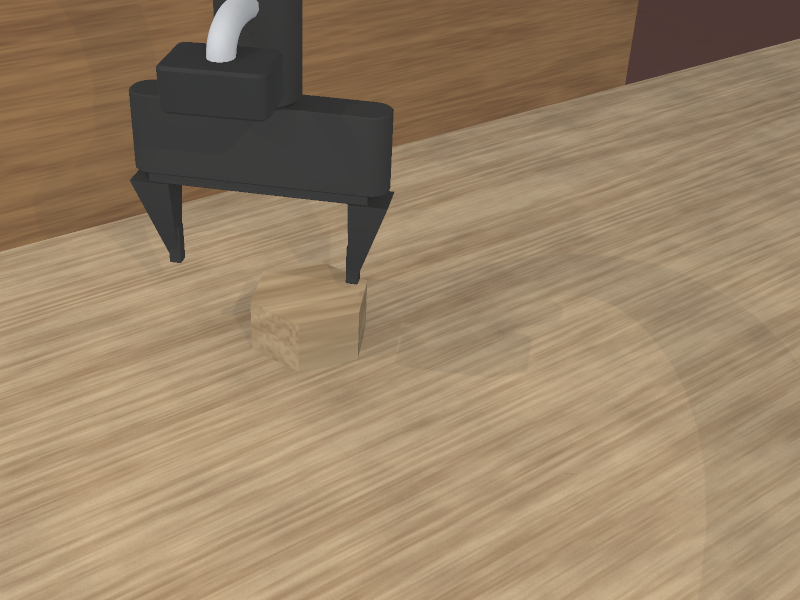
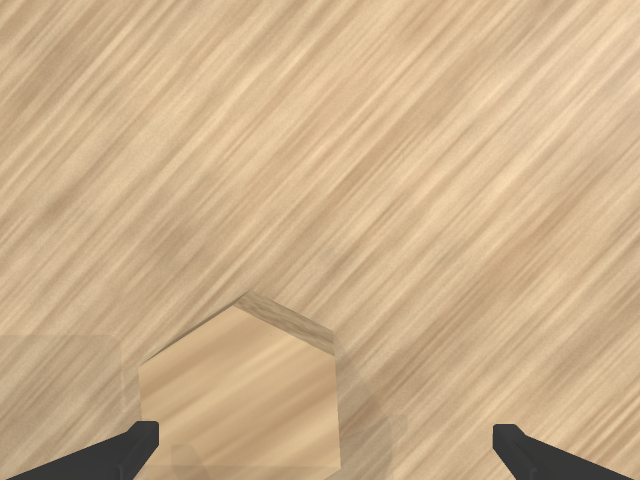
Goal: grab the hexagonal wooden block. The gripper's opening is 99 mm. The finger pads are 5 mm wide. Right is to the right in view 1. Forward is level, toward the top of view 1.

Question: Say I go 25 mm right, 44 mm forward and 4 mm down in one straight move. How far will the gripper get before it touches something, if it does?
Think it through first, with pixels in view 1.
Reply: Path of the gripper's tip: (264, 270) to (311, 242)
Height above the table: 43 mm to 39 mm
Nothing is in the way.
Answer: All the way
